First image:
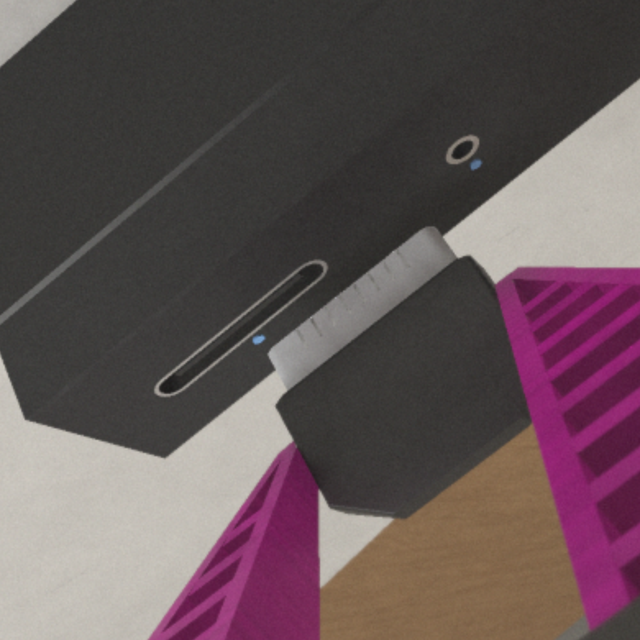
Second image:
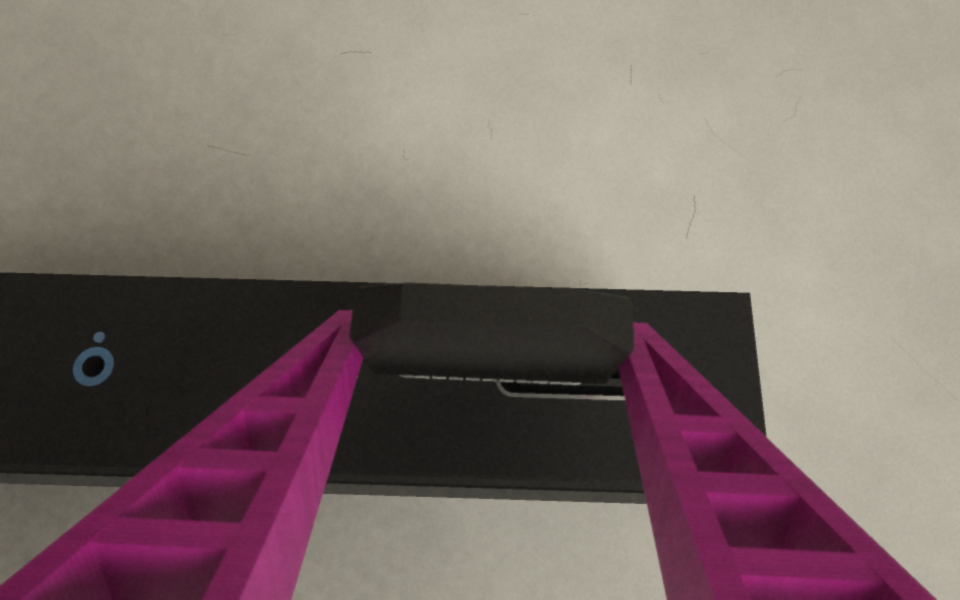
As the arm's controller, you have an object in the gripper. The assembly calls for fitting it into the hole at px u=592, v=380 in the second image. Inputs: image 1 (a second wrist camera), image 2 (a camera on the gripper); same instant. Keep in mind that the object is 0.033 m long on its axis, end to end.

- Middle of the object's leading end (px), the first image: (351, 292)
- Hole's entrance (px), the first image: (240, 329)
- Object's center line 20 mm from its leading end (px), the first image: (415, 394)
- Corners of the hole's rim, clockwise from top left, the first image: (153, 388), (311, 260), (327, 270), (173, 395)
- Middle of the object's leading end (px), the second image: (490, 368)
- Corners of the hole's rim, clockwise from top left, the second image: (501, 363), (683, 369), (686, 398), (501, 392)
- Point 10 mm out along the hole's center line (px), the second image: (602, 367)
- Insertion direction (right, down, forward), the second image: [0.00, 0.33, 0.94]
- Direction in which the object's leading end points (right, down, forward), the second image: [0.00, 0.33, 0.94]
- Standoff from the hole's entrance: 7.5 mm
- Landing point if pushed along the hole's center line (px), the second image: (489, 377)
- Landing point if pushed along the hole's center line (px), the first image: (329, 257)

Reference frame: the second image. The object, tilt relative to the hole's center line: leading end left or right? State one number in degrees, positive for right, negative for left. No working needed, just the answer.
0.0

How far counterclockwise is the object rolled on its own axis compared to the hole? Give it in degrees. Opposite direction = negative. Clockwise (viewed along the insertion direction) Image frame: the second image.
-0.9

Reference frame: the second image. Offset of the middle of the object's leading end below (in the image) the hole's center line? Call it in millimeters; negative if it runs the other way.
-0.6
